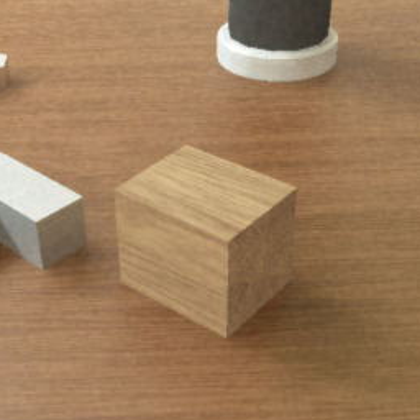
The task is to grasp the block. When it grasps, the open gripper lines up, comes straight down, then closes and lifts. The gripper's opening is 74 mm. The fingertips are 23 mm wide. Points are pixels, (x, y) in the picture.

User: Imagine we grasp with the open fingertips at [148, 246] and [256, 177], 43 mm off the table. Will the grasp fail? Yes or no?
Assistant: No
